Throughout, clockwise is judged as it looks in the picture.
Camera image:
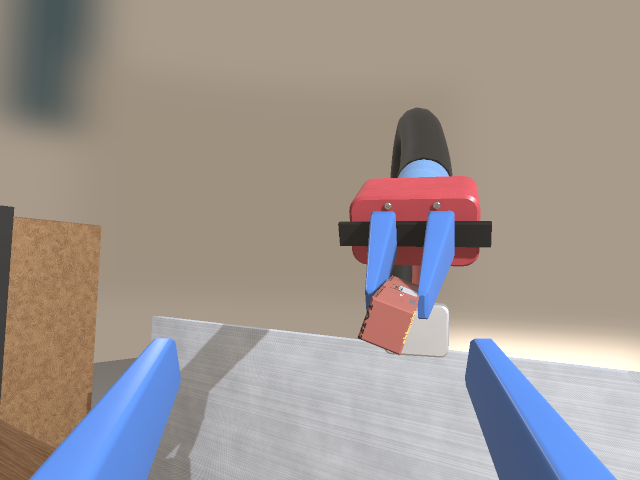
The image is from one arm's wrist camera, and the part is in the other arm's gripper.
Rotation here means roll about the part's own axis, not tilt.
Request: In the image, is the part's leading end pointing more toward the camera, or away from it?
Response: toward
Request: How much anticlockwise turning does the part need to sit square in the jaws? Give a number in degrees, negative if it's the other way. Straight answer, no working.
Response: 19
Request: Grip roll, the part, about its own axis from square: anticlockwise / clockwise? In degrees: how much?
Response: clockwise, 19°
